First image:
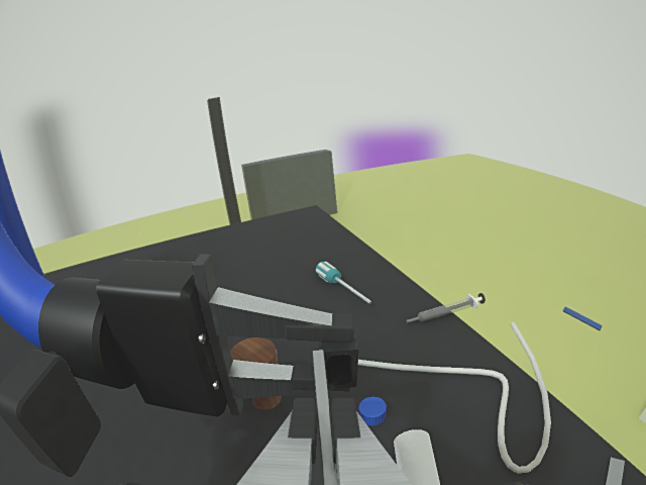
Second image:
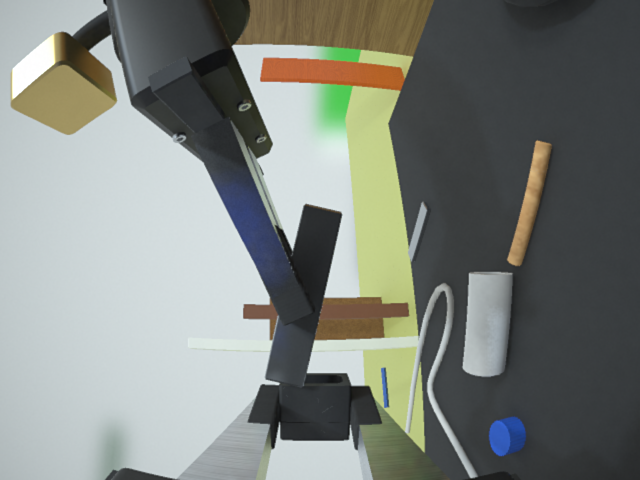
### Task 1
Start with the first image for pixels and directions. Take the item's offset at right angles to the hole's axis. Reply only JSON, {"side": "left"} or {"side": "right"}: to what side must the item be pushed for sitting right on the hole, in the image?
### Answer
{"side": "right"}

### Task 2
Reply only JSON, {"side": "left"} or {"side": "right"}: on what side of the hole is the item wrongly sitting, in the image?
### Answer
{"side": "left"}

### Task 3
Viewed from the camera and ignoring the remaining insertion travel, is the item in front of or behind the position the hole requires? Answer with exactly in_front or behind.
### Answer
in_front

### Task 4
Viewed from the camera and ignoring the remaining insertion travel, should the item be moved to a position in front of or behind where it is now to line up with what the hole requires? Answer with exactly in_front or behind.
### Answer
behind

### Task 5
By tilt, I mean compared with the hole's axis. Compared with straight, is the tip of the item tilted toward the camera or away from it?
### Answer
The tip is tilted 12.1° toward the camera.

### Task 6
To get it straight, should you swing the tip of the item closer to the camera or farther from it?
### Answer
farther

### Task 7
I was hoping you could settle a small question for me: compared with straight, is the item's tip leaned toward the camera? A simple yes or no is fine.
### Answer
Yes
